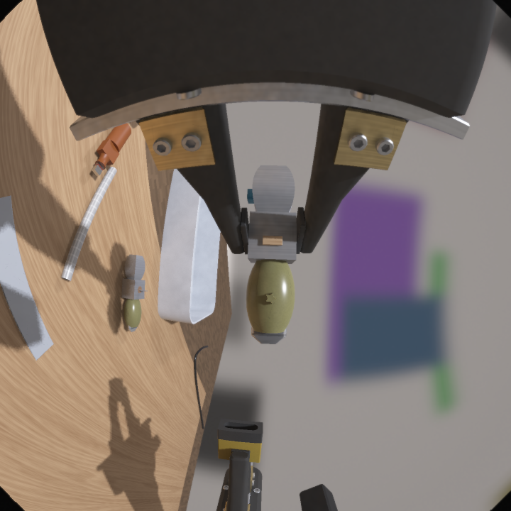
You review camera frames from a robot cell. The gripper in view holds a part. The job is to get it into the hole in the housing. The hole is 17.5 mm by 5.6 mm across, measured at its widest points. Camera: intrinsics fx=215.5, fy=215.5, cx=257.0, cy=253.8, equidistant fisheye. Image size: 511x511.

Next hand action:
Shift the part 10.6 mm left and 1.5 mm away from the camera. Then slide it straight in.
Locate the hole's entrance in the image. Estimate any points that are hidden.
(240, 426)
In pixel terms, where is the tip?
(268, 343)
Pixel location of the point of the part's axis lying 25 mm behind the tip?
(270, 288)
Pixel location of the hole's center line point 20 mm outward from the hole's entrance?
(242, 395)
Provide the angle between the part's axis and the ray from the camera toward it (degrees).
75
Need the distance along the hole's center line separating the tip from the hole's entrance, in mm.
49.2
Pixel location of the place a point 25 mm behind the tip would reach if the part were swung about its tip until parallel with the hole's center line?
(271, 288)
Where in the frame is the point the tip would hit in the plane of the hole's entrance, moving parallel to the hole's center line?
(261, 429)
